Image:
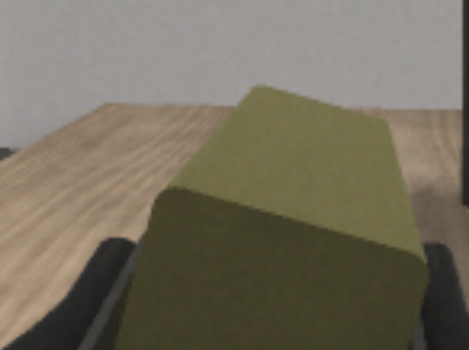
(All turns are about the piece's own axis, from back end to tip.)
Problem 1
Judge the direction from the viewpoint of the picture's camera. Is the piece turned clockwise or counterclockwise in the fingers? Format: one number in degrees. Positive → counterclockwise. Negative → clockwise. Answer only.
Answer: -15
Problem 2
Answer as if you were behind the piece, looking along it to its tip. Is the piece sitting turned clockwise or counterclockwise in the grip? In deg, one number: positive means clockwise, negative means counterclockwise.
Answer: +15
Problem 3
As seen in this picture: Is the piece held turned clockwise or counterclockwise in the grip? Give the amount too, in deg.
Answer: clockwise, 15°
